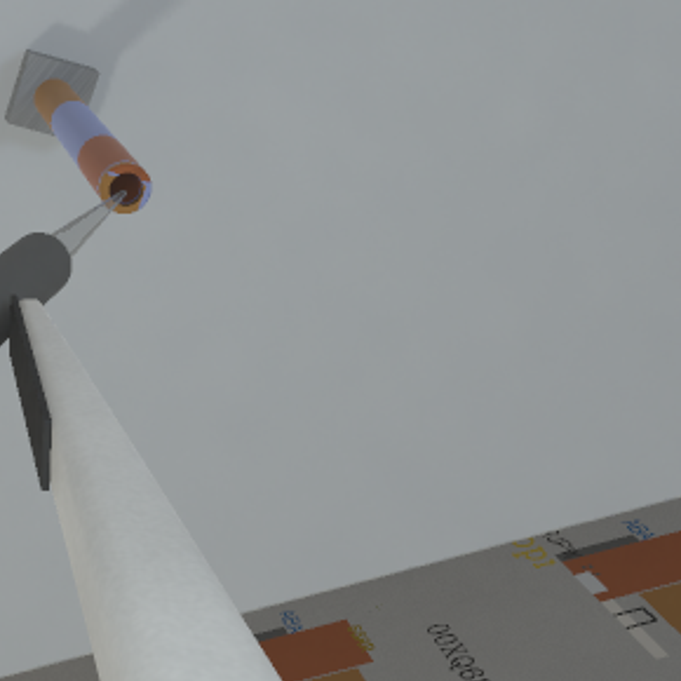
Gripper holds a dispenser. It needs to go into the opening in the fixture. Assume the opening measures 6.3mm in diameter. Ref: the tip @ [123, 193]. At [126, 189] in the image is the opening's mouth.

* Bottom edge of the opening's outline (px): [125, 206]
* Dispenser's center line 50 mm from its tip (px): [40, 263]
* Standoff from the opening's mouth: 0.4 mm
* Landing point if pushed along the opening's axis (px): [123, 192]
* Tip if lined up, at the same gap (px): [126, 190]
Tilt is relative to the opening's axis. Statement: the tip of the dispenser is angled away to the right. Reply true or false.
true
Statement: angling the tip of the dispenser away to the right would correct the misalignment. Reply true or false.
false
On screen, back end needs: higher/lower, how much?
Lower, 2°
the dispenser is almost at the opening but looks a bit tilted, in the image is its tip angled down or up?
its tip is angled down.
